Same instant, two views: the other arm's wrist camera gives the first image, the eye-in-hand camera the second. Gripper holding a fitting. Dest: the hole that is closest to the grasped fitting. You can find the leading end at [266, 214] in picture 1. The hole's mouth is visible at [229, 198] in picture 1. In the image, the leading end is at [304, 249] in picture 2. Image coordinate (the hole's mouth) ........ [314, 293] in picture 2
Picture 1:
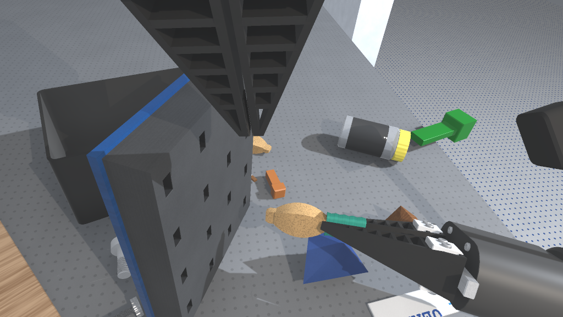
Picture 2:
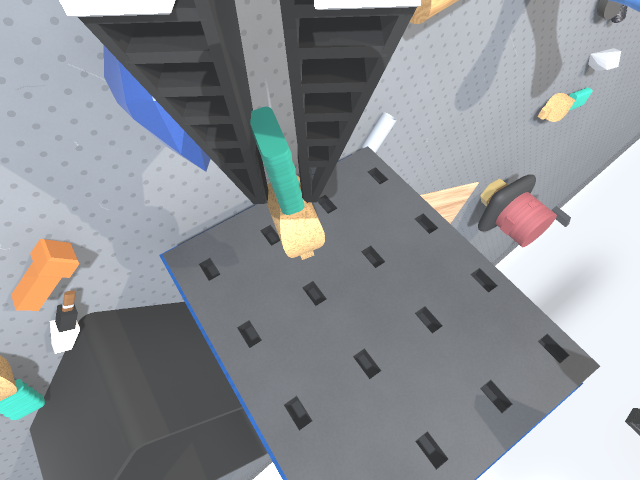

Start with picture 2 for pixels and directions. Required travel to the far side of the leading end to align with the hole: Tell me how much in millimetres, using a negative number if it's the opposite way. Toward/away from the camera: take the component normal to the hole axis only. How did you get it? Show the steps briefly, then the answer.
Picture 2: leading end at [304, 249], hole at [314, 293]
Picture 1: leading end at [266, 214], hole at [229, 198]
Let g be the gap along the axis, d the offset away from picture 2's camera, and s the offset to the right in picture 2
s ≈ -2.1 mm
In picture 2 it looks 16.9 mm out along the axis: 0.45 g + 0.89 d + 0.01 s = 16.9
In picture 1 it looks 28.1 mm out along the axis: 0.96 g + 0.1 d - 0.25 s = 28.1
Solving: g = 28.2 mm, d = 4.7 mm
Answer: -4.7
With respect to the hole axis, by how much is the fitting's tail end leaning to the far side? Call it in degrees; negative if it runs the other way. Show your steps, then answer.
Leading end at [304, 249]
50 mm back along its center line: [281, 174]
If it were straight, that would be at [293, 156]
The difference has a component of 14.9 px to the near side
At about 2.58 px/mm, that's 14.9 / 2.58 = 5.8 mm
Its tail end leans asin(5.8 / 50) = 7° that way, so its leading end points to the far side
Answer: -7
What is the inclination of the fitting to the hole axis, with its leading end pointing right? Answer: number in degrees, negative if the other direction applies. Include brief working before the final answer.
Leading end at [304, 249]
50 mm back along its center line: [281, 174]
If it were straight, that would be at [293, 156]
The difference has a component of 14.3 px left
At about 3.52 px/mm, that's 14.3 / 3.52 = 4.1 mm
Its tail end leans asin(4.1 / 50) = 5° that way, so its leading end points right
Answer: 5
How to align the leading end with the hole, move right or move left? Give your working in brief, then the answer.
Leading end at [304, 249], hole at [314, 293]
Gap along the axis ≈ 28.2 mm
Pushed straight in, it lands at [308, 283]
Its miss has a component of 4.8 px left
Scale that way ≈ 2.31 px/mm
Offset = 4.8 / 2.31 = 2.1 mm
Answer: Right
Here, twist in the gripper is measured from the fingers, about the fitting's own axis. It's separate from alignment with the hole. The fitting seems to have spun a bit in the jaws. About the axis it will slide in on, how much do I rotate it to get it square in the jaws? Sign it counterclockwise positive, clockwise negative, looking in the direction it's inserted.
-20°
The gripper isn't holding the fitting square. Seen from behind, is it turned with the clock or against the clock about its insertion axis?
It's turned against the clock.
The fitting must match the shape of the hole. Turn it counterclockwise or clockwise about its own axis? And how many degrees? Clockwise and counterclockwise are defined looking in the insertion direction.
Counterclockwise, 14°
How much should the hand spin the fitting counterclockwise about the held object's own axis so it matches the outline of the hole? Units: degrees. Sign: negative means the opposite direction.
14
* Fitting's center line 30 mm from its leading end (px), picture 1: [308, 221]
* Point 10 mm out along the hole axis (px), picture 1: [242, 202]
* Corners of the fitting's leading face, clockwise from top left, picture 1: [266, 208], [266, 217], [265, 220], [265, 211]
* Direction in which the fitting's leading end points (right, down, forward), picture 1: [-0.99, -0.13, 0.10]
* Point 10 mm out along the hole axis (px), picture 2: [313, 282]
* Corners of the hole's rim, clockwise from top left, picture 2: [302, 287], [312, 280], [326, 298], [315, 305]
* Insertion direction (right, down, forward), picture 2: [0.02, 0.57, 0.82]
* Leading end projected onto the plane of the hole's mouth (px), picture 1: [229, 203]
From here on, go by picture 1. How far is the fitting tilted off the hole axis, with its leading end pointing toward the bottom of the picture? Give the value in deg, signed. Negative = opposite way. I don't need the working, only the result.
8
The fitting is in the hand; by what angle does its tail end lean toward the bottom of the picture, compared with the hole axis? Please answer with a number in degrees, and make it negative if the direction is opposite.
-8
